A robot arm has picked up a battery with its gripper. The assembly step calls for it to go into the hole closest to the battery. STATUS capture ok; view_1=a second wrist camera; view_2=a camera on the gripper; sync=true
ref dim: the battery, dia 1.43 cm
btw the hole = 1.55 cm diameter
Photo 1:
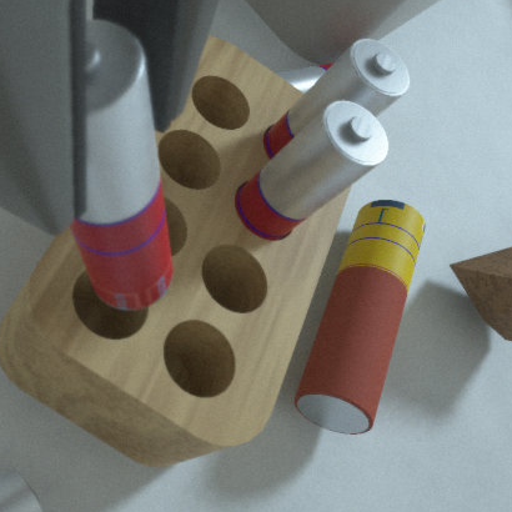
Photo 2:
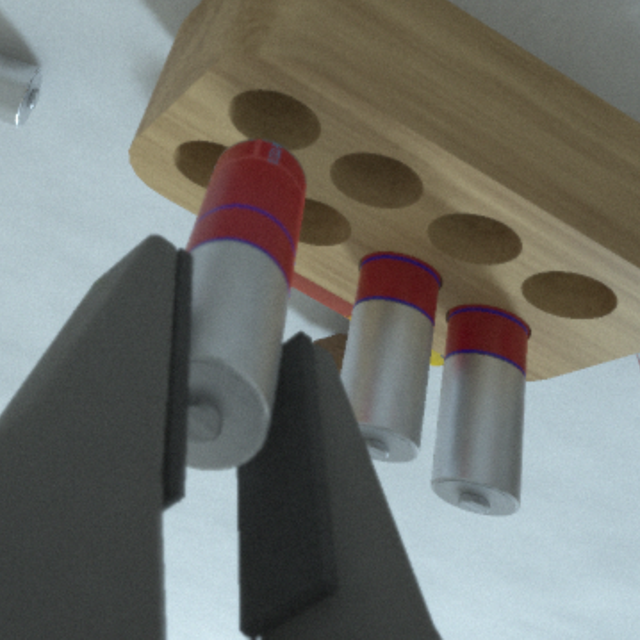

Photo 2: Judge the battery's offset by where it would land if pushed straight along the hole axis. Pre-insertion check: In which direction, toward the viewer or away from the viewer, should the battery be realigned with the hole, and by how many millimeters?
Away from the viewer, 1 mm
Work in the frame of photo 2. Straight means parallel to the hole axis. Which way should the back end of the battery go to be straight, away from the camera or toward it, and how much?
Away from the camera, 28.9 degrees.
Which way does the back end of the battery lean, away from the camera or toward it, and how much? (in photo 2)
Toward the camera, 28.9 degrees.
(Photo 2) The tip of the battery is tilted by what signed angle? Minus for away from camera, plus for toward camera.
-28.9°
